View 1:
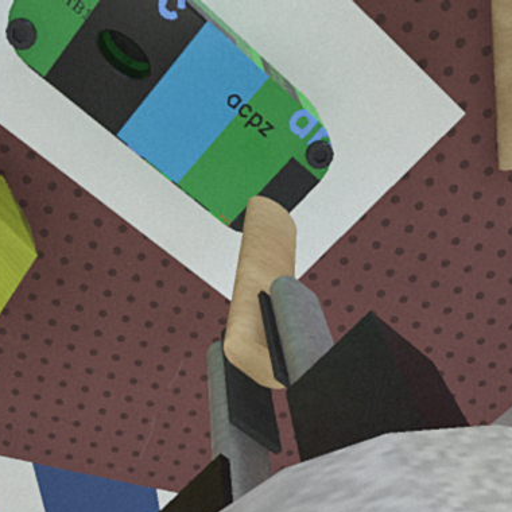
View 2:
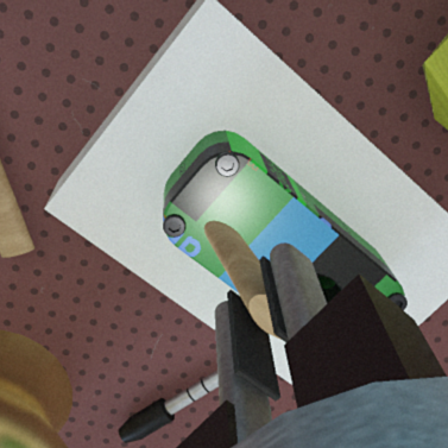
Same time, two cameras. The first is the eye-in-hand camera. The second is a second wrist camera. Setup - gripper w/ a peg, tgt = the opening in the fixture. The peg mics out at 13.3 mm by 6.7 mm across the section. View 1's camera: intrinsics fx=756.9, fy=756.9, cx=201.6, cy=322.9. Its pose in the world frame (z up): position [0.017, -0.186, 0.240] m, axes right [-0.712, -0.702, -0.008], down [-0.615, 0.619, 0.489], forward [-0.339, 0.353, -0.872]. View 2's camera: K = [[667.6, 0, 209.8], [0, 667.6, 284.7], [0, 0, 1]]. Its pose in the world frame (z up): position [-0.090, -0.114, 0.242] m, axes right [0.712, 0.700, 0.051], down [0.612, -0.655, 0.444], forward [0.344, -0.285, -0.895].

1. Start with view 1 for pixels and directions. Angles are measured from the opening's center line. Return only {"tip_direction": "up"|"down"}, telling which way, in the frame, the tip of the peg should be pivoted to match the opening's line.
{"tip_direction": "down"}
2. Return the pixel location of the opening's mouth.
x=123, y=55
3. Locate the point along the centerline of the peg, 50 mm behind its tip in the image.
x=257, y=356
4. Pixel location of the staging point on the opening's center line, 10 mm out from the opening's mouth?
x=118, y=64
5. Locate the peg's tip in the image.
x=272, y=217
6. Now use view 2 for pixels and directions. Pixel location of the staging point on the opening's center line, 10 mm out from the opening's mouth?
x=332, y=304
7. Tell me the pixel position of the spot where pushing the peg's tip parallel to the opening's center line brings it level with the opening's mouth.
x=218, y=203
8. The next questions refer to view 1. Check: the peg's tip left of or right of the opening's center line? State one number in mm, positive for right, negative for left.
33.7
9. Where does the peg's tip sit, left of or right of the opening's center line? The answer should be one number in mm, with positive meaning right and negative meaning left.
33.7
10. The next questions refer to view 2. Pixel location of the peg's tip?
x=225, y=238
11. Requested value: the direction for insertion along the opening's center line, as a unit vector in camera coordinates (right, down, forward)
[-0.05, -0.44, 0.89]
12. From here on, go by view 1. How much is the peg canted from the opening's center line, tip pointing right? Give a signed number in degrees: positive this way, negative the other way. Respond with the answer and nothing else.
7
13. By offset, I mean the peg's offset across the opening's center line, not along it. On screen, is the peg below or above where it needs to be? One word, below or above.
below
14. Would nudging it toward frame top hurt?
No
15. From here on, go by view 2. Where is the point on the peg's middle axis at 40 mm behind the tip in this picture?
x=262, y=295
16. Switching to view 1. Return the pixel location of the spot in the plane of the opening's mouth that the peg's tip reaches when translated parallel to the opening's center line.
x=264, y=178
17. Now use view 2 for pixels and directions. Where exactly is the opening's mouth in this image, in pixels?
x=325, y=289
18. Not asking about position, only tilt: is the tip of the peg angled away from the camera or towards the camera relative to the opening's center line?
Away
